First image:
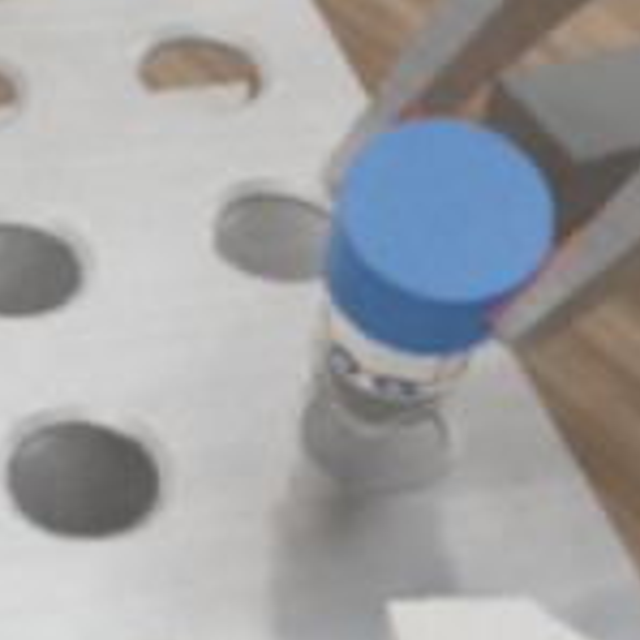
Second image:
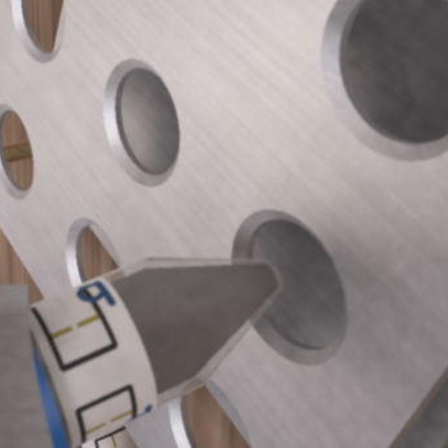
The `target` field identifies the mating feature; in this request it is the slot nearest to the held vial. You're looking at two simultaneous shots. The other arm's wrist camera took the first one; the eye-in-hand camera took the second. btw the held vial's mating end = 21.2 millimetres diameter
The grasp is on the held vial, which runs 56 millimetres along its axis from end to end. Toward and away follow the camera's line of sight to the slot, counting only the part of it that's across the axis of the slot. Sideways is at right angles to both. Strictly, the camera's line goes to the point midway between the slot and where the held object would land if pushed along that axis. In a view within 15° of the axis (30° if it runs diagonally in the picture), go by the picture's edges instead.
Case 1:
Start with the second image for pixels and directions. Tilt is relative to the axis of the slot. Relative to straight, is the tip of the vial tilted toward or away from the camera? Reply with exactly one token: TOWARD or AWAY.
TOWARD
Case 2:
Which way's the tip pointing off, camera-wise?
Toward the camera.
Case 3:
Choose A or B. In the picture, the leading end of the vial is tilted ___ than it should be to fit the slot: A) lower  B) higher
B
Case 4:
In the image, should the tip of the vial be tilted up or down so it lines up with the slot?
down
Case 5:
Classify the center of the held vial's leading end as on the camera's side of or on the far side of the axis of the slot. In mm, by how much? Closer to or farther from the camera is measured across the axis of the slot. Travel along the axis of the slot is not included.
Far side, 0.3 mm
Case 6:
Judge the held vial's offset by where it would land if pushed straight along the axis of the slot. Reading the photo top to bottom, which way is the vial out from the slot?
Toward the top
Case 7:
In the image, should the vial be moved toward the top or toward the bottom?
Bottom
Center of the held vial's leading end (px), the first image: x=361, y=420
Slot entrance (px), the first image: x=376, y=426
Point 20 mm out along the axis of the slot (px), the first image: x=403, y=327
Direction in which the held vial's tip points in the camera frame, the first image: [-0.08, 0.42, 0.90]
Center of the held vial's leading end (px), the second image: x=273, y=274
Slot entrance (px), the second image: x=284, y=286
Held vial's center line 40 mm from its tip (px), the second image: x=49, y=375
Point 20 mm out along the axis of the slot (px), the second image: x=189, y=324
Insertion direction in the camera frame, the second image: [0.84, -0.16, 0.52]
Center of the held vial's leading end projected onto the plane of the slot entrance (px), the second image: x=277, y=273
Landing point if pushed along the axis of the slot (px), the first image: x=360, y=424
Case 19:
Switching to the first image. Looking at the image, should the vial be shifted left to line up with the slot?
No
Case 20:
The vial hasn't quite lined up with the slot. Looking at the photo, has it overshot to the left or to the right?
It has overshot to the left.
